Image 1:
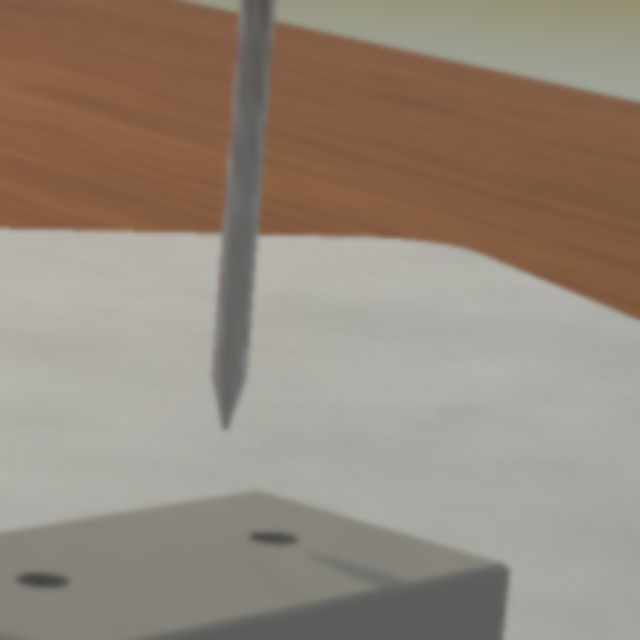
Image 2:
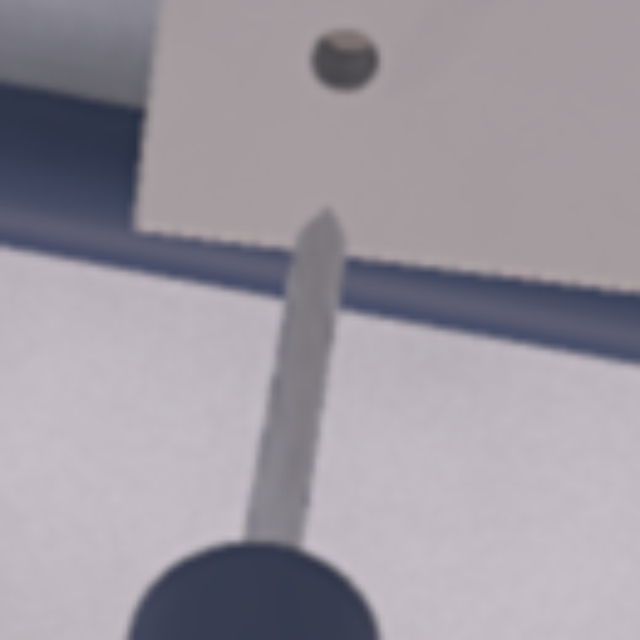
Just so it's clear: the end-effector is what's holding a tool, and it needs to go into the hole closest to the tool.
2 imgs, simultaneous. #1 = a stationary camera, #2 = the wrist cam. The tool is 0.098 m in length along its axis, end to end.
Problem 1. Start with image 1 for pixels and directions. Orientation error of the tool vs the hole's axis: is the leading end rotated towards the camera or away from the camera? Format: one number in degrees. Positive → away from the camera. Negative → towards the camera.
-1
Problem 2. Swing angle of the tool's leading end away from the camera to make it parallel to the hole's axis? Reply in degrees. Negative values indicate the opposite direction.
1
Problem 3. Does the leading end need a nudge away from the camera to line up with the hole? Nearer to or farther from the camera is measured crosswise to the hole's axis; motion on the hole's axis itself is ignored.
no
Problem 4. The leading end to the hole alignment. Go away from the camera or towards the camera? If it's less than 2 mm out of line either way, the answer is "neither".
towards
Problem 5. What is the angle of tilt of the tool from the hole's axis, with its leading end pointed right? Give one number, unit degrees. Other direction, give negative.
1
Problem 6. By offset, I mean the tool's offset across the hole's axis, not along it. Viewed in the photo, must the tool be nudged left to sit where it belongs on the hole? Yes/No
No
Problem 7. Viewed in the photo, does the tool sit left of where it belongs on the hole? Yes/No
Yes
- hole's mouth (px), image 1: (274, 538)
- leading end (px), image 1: (225, 430)
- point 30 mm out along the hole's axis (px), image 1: (318, 110)
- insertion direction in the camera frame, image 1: [-0.10, 0.99, 0.03]
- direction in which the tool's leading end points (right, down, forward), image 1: [-0.08, 1.00, 0.00]
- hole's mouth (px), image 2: (344, 60)
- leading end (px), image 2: (327, 209)
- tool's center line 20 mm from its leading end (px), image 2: (294, 411)
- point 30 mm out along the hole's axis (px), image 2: (299, 320)
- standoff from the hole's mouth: 6.5 mm
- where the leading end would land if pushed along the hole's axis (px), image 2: (336, 158)
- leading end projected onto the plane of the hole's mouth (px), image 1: (215, 521)
